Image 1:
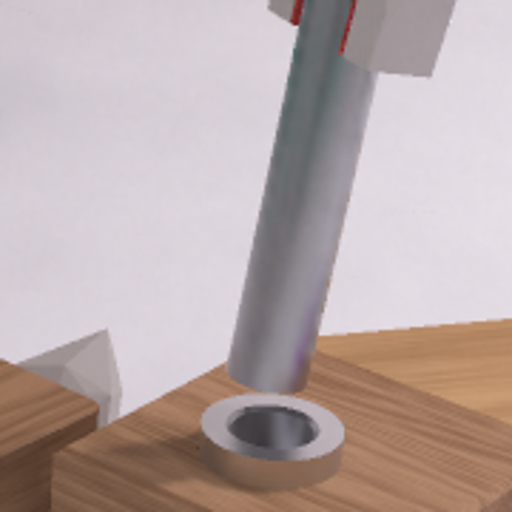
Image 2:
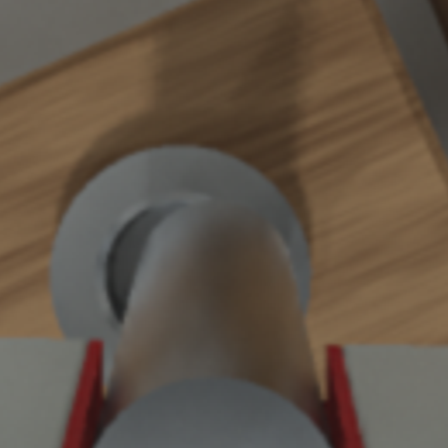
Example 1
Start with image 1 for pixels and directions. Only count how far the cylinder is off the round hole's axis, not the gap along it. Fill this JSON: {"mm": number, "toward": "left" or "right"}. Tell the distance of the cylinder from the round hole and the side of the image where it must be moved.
{"mm": 2.1, "toward": "right"}
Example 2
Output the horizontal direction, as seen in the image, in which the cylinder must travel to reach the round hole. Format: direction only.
right
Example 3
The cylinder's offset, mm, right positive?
-2.1 mm
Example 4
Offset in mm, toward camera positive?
-2.9 mm
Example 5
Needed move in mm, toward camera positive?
2.9 mm
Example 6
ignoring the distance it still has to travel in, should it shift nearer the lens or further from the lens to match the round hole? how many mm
nearer the lens, 2.9 mm
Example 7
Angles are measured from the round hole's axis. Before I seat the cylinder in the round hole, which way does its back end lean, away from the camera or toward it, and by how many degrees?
Away from the camera, by 4 degrees.
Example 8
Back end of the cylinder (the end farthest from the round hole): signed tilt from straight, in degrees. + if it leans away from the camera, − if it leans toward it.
4°
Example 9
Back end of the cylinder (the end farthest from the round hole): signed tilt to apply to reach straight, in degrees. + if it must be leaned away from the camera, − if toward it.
-4°
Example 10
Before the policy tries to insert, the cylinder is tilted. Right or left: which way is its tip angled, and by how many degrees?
Left, 6 degrees
